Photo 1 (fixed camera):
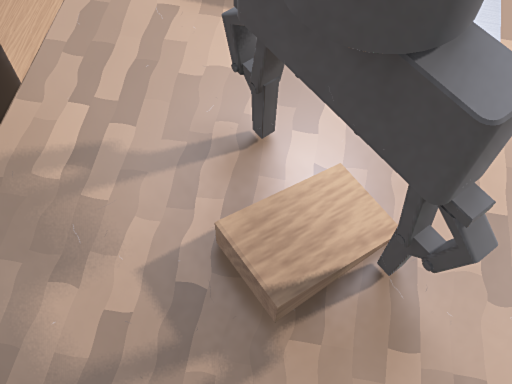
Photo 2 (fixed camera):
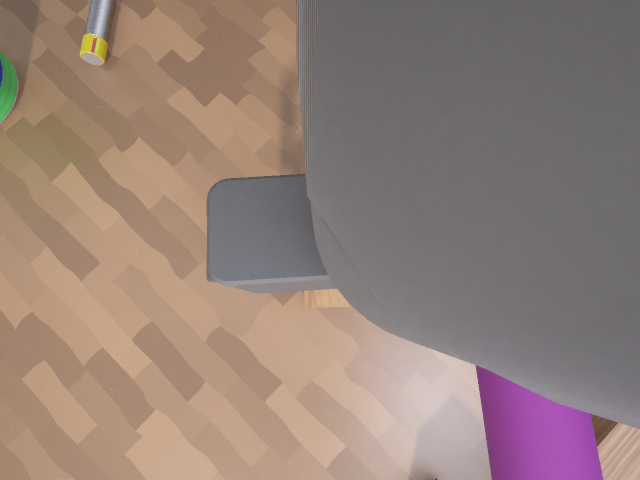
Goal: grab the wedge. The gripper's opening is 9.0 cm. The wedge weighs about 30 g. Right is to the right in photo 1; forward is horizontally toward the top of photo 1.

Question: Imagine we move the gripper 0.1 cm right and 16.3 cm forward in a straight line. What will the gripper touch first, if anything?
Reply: The wedge
